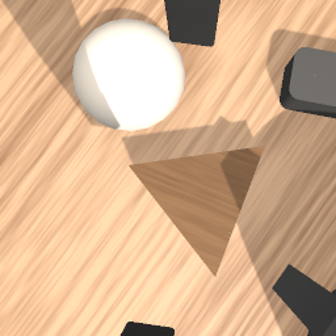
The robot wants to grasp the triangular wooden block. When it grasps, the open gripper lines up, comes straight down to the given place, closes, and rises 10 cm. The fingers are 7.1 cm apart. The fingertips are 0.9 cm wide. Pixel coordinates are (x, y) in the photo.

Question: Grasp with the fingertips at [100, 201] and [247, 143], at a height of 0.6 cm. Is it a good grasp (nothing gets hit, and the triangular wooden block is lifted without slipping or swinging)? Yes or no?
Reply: No
